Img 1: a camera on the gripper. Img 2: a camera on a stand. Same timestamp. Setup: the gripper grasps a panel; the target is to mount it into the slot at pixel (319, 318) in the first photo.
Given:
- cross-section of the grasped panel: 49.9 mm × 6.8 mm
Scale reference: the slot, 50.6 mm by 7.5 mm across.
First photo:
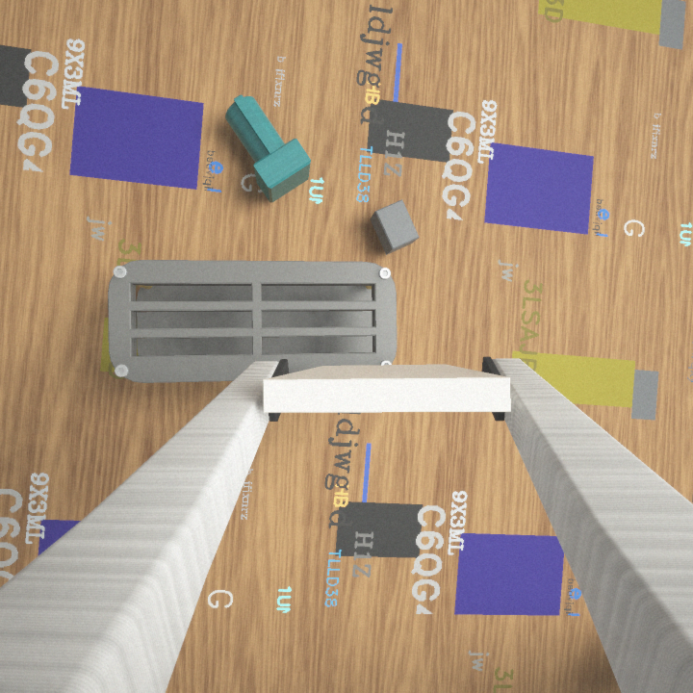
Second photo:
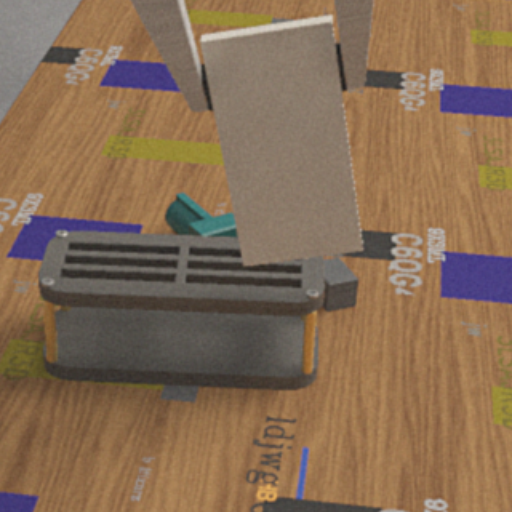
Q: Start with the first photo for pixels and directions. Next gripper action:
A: Swing the panel's back end 11 deg to the right, pivoting on its leading end. Move the panel 25.1 mm to the left and 23.4 mm toward the top of the picture. Then guide it straight in.
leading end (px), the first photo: [383, 373]
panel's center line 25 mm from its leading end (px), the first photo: [384, 376]
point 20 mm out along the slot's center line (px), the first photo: [322, 315]
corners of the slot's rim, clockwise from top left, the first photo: [261, 310], [374, 309], [375, 326], [261, 327]
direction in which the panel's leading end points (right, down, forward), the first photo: [0.08, 0.01, 1.00]
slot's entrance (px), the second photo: [243, 266]
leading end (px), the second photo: [303, 254]
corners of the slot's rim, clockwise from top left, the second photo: [187, 259], [301, 264], [301, 273], [186, 268]
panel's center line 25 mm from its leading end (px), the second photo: [294, 202]
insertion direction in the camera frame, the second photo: [-0.02, 0.83, 0.56]
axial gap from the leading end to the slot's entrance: 21.2 mm
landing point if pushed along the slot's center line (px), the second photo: [300, 297]
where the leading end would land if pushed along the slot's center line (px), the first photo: [374, 370]

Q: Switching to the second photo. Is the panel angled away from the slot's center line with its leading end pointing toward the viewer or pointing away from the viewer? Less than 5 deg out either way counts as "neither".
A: neither
